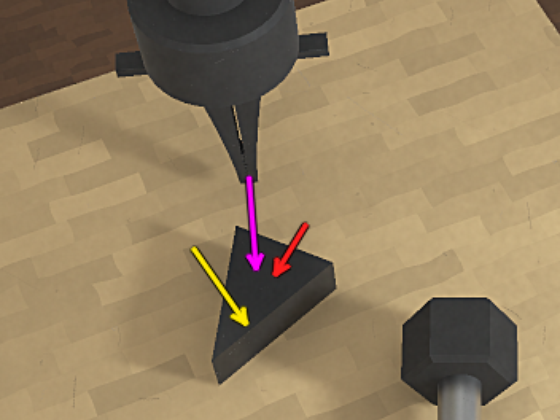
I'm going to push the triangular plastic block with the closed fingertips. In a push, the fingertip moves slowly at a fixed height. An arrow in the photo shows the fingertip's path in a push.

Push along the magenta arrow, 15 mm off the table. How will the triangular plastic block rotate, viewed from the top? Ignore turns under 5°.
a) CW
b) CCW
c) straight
b
